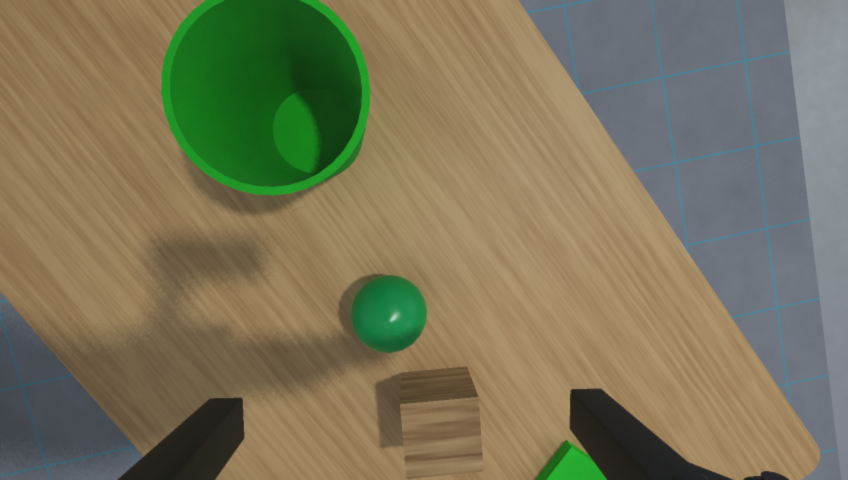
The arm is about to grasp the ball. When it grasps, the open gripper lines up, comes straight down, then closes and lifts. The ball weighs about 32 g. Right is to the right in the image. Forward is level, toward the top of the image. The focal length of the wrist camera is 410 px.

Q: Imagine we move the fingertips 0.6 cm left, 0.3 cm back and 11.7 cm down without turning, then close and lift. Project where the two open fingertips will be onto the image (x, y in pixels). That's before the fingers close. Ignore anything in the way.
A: [313, 318] and [479, 315]

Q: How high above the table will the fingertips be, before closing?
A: 3.9 cm

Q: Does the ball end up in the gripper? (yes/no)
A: no
